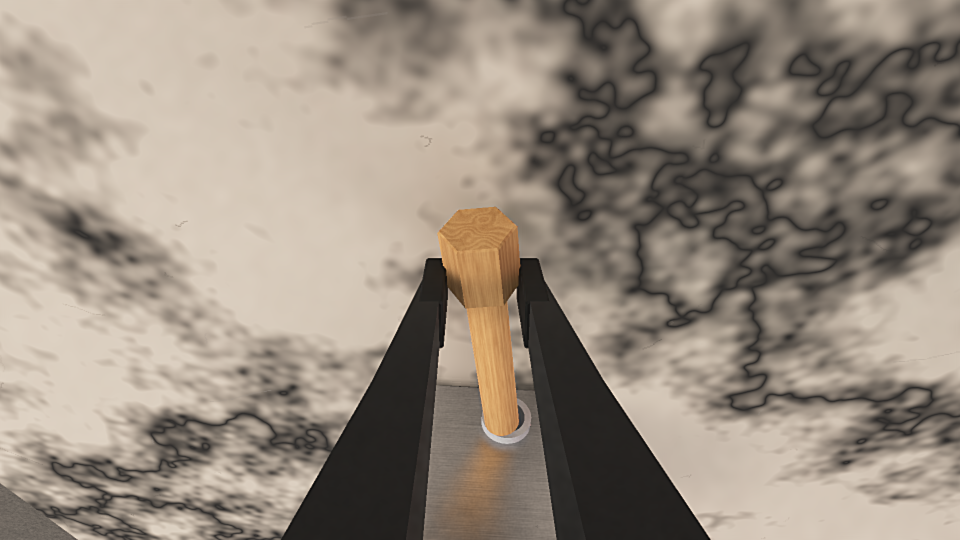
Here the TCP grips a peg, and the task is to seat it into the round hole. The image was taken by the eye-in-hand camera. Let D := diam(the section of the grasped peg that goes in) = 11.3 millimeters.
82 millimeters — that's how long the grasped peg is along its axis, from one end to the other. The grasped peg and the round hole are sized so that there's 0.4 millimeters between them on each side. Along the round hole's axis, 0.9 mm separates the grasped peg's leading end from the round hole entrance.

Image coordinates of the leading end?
(501, 421)

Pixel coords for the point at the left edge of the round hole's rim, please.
(488, 413)

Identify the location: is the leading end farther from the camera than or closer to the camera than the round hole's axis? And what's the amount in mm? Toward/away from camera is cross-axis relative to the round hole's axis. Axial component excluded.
2.7 mm closer

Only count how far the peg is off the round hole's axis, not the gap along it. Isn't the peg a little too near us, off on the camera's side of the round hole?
Yes

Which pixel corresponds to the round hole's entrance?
(506, 416)

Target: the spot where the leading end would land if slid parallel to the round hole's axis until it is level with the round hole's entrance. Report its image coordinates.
(501, 422)

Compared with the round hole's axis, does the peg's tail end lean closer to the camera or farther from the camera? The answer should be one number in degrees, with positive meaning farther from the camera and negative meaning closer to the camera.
0

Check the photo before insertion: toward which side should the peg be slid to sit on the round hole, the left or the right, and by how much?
The right, 1.4 mm

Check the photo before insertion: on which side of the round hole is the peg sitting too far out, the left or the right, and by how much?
The left, 1.4 mm

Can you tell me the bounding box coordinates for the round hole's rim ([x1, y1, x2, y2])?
[488, 401, 524, 432]

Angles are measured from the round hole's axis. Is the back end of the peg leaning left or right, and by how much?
Left, 8°

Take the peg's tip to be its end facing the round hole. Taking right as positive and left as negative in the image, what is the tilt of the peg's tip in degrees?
8°

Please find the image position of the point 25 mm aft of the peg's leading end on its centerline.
(495, 374)

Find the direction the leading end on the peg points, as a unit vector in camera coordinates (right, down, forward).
[0.11, 0.73, 0.67]

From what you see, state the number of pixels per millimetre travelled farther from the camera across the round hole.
2.6
